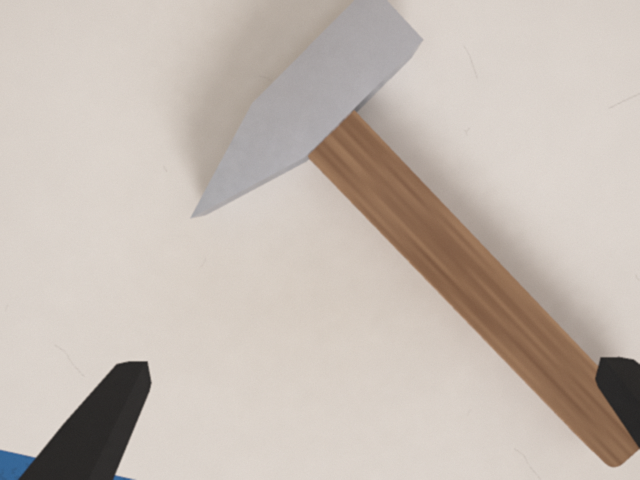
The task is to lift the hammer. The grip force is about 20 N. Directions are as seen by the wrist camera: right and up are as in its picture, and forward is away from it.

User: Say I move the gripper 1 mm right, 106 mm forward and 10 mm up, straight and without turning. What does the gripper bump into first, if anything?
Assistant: The hammer

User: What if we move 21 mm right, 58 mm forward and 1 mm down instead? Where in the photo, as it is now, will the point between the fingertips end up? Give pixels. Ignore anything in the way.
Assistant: (422, 328)

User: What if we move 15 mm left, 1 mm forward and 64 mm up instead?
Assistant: (301, 65)

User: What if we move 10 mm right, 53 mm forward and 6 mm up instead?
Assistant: (389, 307)

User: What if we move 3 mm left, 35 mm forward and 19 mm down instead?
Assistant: (349, 410)
